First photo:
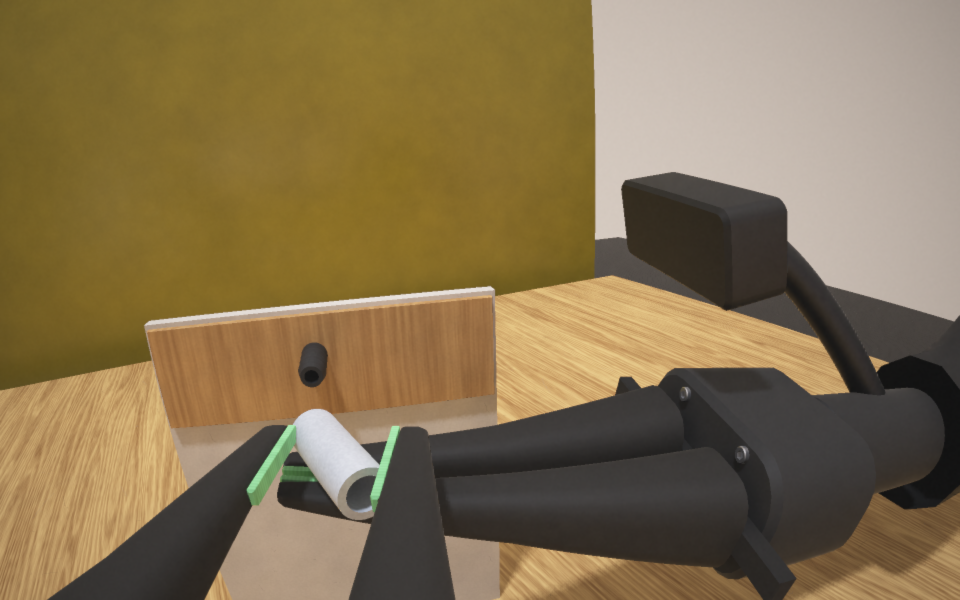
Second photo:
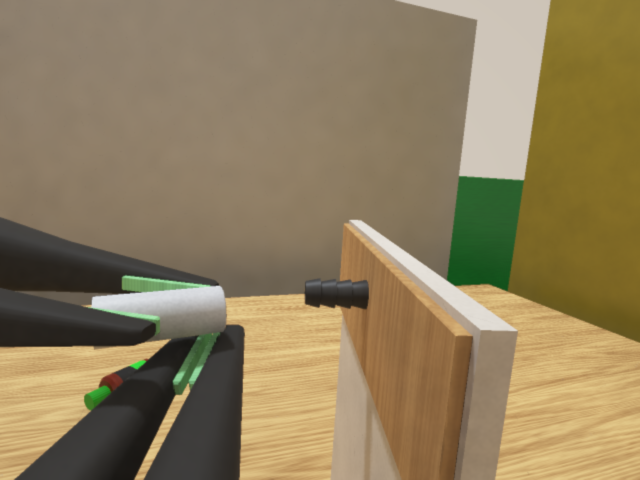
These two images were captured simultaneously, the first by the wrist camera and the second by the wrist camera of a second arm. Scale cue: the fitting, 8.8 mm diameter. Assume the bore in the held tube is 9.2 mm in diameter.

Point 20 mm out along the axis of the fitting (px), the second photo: [235, 290]
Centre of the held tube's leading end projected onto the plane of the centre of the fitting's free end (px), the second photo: [304, 311]
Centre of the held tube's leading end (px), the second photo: [221, 308]
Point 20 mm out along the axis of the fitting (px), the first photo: [307, 407]
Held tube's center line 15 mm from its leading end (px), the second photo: [165, 314]
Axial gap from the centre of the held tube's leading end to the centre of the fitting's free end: 23.8 mm
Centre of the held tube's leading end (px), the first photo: [314, 431]
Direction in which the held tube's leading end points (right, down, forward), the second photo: [0.89, -0.03, 0.45]
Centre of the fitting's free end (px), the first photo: [311, 376]
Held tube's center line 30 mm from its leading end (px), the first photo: [362, 490]
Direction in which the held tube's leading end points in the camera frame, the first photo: [-0.59, -0.24, 0.77]
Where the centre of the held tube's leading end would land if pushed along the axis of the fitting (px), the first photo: [317, 392]
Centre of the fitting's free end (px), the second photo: [305, 292]
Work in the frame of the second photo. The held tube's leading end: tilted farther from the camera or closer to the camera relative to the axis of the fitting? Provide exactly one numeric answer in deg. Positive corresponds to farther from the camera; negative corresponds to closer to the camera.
21.1
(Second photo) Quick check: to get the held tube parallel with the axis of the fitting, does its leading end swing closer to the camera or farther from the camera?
Closer
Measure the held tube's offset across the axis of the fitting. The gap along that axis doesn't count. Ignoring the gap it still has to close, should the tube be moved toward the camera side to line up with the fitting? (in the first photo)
Yes
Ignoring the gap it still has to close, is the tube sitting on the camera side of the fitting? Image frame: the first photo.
No
